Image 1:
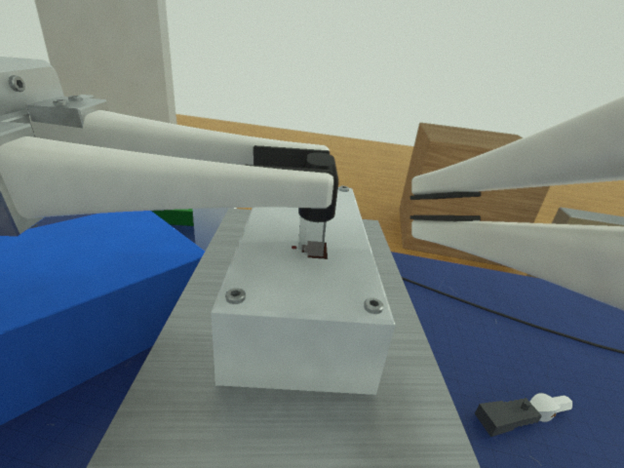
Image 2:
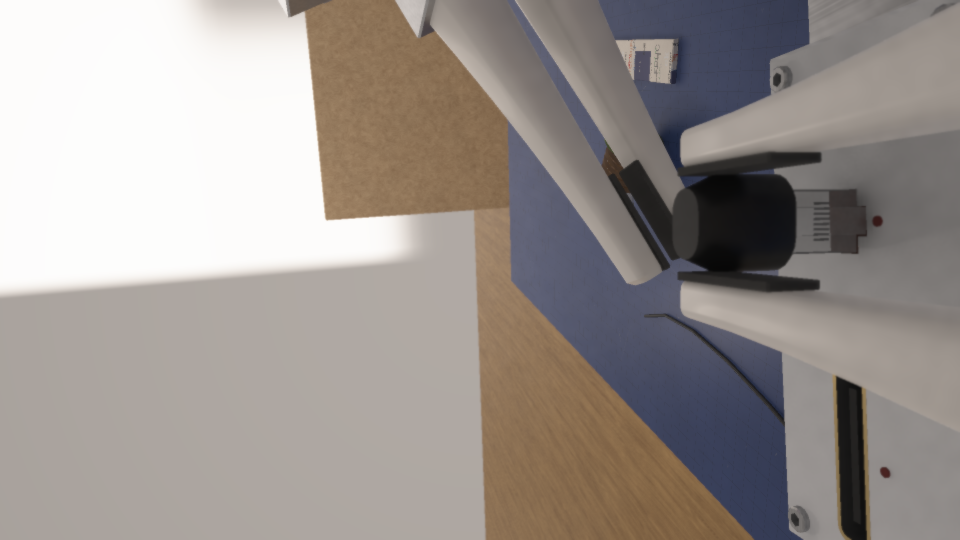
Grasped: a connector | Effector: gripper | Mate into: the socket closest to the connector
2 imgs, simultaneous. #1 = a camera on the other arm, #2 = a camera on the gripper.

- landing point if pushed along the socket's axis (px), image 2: (849, 220)
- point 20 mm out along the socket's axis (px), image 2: (749, 229)
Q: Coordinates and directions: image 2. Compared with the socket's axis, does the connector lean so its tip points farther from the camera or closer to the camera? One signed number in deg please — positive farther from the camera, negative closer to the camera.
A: +2
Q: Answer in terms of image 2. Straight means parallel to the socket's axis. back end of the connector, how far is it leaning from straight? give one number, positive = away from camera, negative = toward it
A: -2°
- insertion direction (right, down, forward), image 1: [-0.09, 0.88, 0.46]
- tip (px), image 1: (313, 247)
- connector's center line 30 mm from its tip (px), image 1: (320, 169)
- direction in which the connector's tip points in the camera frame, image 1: [-0.07, 0.86, 0.51]
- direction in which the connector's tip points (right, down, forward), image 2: [0.97, -0.03, 0.23]
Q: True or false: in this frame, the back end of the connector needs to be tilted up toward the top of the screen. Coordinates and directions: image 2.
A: False
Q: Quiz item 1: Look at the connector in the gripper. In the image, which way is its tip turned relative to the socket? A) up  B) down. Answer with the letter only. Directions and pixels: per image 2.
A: B
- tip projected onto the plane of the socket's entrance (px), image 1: (313, 249)
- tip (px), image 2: (844, 221)
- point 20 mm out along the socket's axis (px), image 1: (323, 199)
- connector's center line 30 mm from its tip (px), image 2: (701, 223)
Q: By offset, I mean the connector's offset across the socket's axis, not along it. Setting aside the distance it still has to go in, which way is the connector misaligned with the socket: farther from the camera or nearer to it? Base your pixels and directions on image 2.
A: Nearer
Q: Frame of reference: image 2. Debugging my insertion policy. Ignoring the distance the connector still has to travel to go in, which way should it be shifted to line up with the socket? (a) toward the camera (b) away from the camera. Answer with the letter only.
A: b
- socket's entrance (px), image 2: (843, 221)
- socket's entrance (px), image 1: (317, 249)
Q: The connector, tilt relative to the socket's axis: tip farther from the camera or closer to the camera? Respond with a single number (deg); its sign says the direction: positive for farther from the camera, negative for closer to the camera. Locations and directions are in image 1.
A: +3
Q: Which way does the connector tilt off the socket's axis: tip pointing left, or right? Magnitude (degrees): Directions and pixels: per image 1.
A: right, 1°
